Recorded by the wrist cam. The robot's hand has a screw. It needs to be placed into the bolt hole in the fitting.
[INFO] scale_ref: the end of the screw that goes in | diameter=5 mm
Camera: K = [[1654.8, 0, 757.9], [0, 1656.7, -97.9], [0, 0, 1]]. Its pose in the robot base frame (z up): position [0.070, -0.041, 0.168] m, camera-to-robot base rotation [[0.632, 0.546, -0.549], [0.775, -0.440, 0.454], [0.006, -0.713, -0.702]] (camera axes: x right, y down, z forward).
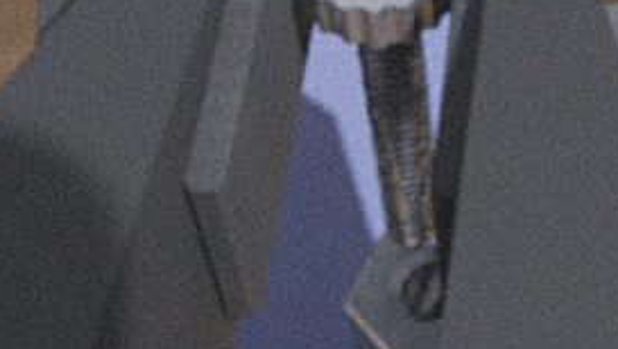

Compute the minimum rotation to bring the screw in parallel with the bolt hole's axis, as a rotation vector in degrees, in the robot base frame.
[1, -6, 0]
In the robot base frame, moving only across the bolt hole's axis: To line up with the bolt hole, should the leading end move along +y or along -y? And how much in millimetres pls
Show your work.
Move right ≈ 0.5 mm, along [0.34, 0.94, 0.00]
Move to the far side ≈ -4.3 mm, along [-0.94, 0.34, 0.00]
y: 0.5 × 0.94 + -4.3 × 0.34 = -1.0 mm
Answer: 1.0 mm -y
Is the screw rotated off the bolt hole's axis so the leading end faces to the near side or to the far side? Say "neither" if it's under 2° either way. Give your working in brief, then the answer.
If it were straight, the screw would be seen about 36° from end-on
It's seen about 31° from end-on
Its upper end leans 36 - 31 = 5° to the near side, so its leading end points to the far side
Answer: Far side
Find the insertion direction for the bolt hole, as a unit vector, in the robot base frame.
[0.00, 0.00, -1.00]
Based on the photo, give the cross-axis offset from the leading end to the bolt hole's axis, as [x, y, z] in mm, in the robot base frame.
[4.2, -1.0, 0.0]
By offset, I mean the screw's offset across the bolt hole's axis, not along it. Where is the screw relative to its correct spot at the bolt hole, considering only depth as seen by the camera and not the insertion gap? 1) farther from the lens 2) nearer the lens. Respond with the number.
1
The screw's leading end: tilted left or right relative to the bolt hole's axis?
Left
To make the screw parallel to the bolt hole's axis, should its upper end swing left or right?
Left
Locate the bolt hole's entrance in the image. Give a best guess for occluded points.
(434, 285)
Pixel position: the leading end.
(413, 225)
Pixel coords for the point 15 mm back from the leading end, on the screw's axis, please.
(401, 126)
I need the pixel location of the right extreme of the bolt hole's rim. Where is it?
(468, 275)
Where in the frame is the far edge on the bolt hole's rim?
(427, 256)
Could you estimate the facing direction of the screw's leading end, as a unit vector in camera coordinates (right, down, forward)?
[-0.09, 0.66, 0.75]
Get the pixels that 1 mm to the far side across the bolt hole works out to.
10.0
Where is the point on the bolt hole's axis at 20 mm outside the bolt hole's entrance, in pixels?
(399, 140)
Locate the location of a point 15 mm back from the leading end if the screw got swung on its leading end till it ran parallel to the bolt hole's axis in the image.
(386, 115)
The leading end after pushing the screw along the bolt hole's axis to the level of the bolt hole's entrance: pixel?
(418, 245)
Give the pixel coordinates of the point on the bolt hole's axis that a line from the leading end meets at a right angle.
(429, 264)
